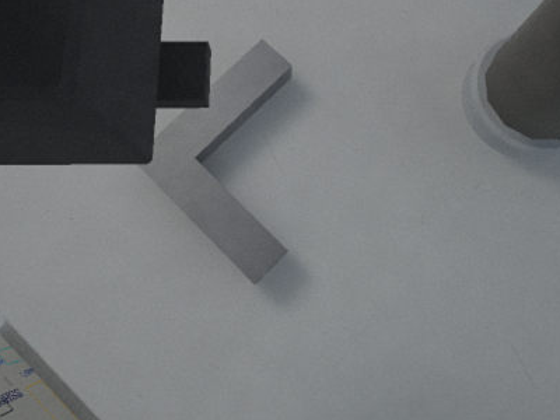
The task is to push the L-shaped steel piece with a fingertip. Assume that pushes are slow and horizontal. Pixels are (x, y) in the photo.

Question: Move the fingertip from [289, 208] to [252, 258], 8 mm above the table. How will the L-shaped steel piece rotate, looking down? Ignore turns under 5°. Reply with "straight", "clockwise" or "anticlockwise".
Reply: clockwise
